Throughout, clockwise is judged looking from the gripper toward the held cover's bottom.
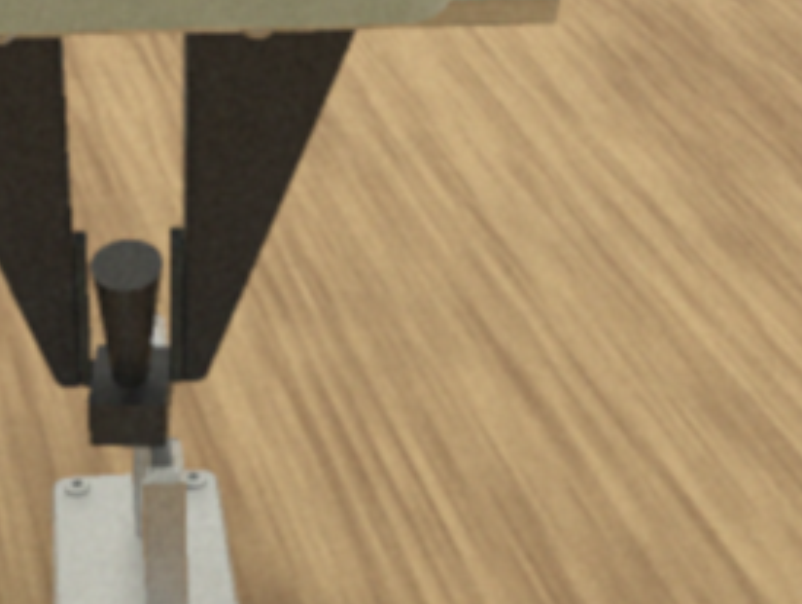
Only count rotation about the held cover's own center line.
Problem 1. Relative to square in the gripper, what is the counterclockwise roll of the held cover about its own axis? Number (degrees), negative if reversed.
-7
